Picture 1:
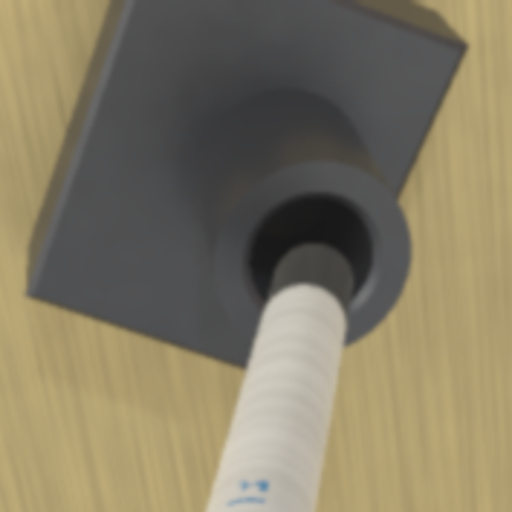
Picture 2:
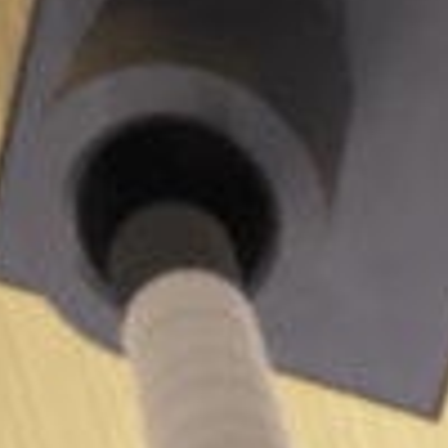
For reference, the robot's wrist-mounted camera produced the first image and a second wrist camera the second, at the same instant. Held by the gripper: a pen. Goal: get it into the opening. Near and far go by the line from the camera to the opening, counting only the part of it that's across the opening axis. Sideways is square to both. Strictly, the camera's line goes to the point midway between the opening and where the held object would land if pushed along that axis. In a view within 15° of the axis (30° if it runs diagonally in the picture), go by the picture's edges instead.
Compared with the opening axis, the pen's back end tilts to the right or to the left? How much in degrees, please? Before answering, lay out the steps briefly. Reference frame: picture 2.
Leading end at [170, 259]
30 mm back along its center line: [211, 420]
If it were straight, that would be at [114, 424]
The difference has a component of 90.4 px to the right
At about 16.05 px/mm, that's 90.4 / 16.05 = 5.6 mm
Its back end leans asin(5.6 / 30) = 11° that way, so its leading end points to the left
Answer: Right, 11 degrees

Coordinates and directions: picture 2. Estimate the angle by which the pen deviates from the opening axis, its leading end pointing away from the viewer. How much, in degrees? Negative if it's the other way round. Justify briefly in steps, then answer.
Leading end at [170, 259]
30 mm back along its center line: [211, 420]
If it were straight, that would be at [114, 424]
The difference has a component of 33.3 px toward the viewer
At about 14.47 px/mm, that's 33.3 / 14.47 = 2.3 mm
Its back end leans asin(2.3 / 30) = 4° that way, so its leading end points away from the viewer
Answer: +4

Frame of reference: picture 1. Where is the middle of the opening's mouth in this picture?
[312, 262]

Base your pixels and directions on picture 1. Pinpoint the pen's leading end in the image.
[313, 279]

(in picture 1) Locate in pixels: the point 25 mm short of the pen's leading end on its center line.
[295, 361]

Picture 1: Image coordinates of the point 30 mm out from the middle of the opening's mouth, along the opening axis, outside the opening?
[349, 358]

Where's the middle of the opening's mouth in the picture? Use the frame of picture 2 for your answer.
[170, 223]

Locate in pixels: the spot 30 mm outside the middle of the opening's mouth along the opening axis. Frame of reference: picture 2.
[117, 377]

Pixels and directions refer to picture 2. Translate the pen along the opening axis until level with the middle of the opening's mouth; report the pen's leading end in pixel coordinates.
[181, 226]

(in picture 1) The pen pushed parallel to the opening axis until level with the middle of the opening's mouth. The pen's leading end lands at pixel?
[306, 259]

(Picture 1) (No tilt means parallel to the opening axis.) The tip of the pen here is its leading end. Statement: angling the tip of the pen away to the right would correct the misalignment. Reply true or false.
false

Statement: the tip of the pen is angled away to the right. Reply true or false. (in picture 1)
true
